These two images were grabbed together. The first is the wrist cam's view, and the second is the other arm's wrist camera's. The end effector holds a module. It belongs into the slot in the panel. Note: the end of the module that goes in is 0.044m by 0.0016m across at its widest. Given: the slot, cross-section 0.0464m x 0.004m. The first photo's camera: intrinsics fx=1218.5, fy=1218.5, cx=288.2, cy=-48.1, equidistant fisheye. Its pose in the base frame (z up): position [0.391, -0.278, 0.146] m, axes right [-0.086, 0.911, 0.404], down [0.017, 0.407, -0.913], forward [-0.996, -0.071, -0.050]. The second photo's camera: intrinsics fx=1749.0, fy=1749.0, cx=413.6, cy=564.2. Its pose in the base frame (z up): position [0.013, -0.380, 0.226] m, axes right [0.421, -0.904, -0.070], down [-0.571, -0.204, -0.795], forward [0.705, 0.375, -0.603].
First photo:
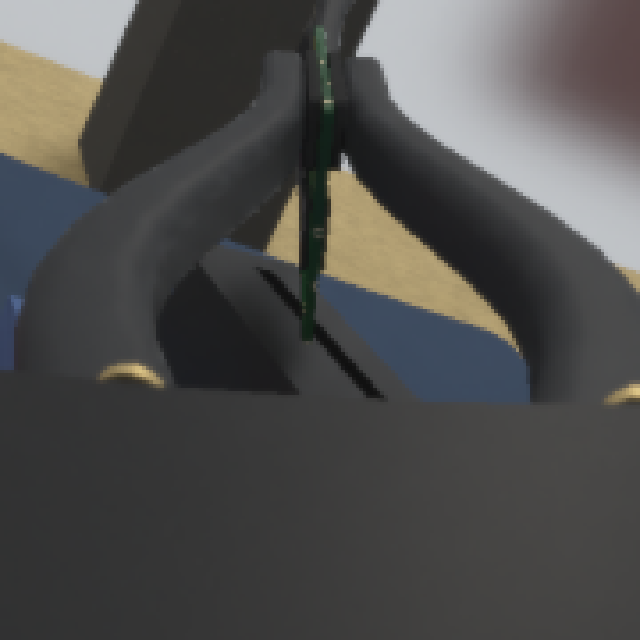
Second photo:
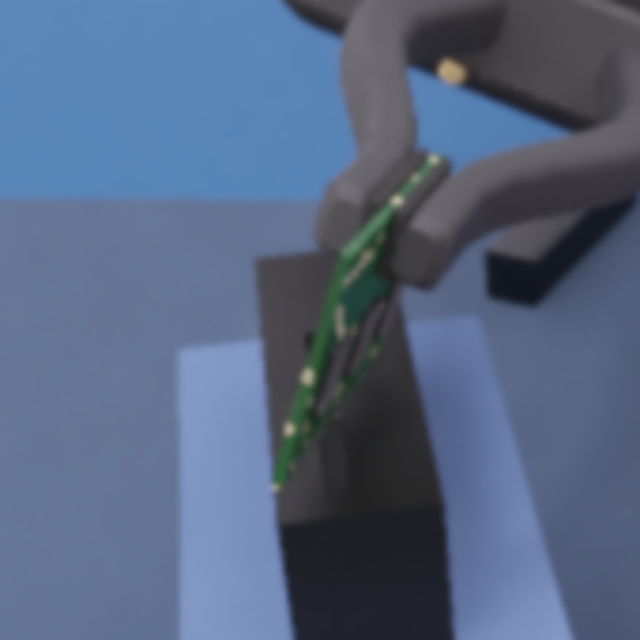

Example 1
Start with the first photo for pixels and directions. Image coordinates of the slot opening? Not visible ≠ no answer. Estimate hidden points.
(321,335)
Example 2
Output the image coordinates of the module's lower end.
(304,276)
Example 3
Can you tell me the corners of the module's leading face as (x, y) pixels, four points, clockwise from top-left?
(297,221), (306,222), (312,343), (301,342)
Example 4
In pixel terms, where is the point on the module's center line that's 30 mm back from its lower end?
(320,102)
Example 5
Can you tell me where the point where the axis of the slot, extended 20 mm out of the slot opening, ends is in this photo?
(375,222)
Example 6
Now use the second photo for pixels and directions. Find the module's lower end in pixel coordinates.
(326,421)
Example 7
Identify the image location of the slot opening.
(326,406)
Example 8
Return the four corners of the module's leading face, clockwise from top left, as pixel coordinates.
(366,362), (375,366), (280,490), (269,486)
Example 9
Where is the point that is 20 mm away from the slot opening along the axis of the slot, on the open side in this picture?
(313,290)
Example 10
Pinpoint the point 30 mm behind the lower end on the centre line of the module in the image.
(384,241)
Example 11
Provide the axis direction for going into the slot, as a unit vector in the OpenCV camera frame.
[0.07, 0.79, 0.60]
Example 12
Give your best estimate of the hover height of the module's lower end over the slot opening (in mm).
4.6 mm
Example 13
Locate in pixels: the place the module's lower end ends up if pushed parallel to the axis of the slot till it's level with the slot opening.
(329,447)
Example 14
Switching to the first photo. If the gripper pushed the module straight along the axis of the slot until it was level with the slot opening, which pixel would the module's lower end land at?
(292,300)
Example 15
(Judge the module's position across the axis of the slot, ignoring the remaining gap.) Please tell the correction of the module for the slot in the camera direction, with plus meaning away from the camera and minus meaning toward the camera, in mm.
-9.8 mm
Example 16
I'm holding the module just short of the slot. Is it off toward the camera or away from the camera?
It's off away from the camera.
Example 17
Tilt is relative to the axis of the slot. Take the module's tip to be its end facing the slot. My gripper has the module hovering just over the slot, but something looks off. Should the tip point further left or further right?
Further left.
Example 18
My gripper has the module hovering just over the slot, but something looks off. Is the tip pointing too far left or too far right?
Too far right.
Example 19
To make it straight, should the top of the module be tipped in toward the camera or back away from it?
It should be tipped 12.0 degrees back away from the camera.
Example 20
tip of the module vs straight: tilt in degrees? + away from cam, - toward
+12.0°
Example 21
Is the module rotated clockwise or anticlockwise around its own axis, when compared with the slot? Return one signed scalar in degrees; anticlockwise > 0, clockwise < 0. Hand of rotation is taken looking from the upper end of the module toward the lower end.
-23.5
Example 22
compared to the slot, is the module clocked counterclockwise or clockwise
clockwise
